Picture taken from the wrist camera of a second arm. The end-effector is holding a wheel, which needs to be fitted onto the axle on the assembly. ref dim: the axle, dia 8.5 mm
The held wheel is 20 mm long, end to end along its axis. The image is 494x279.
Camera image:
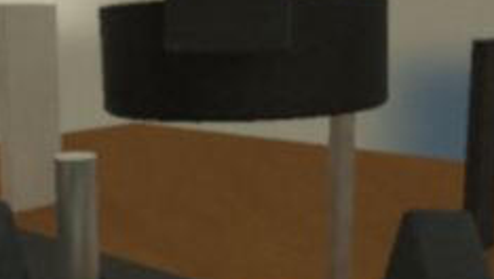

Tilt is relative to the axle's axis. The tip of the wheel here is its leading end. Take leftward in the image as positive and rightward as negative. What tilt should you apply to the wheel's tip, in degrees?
2°

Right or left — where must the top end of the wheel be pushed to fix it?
It must be pushed to the right.

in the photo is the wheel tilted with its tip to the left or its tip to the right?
right

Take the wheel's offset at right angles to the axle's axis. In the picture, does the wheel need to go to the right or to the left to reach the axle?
It needs to go to the left.

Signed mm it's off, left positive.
-33.5 mm
